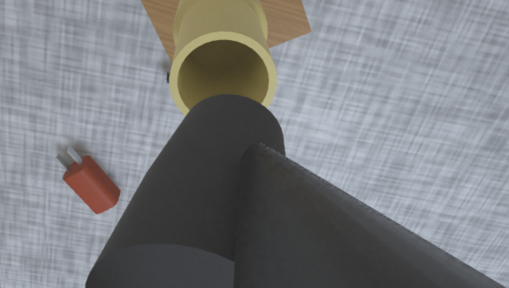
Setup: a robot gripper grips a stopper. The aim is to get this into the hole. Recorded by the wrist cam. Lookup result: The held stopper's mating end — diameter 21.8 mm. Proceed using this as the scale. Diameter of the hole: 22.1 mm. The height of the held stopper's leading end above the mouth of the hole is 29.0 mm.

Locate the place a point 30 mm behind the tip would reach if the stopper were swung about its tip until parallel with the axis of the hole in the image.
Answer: [242, 278]
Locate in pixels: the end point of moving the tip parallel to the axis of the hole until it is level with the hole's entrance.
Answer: [226, 74]
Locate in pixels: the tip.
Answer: [231, 139]
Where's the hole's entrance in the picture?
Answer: [223, 83]
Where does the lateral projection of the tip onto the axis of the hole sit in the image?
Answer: [226, 150]
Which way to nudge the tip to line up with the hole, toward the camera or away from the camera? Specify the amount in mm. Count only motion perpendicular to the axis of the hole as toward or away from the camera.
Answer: Away, 2 mm
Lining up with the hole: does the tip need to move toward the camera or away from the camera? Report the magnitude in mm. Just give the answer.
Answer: Away, 2 mm
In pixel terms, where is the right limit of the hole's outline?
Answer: [268, 80]
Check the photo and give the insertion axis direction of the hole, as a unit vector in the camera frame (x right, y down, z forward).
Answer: [0.02, -0.45, 0.89]
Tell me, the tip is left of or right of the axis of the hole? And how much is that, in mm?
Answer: Right, 1 mm
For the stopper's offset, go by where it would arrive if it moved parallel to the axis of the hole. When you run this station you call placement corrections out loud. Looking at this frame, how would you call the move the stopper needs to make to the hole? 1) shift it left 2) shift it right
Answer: 1
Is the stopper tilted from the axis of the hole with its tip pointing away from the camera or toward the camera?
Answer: Toward
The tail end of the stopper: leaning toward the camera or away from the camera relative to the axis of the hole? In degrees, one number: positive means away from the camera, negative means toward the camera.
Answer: 2
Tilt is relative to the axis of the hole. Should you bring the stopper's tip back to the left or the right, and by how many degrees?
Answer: The left, 11°
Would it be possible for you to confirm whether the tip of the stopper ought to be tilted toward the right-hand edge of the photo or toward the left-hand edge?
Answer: It ought to be tilted toward the left-hand edge.
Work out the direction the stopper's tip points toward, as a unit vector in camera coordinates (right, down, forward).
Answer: [0.20, -0.48, 0.85]
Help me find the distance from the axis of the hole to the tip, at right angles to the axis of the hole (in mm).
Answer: 2 mm
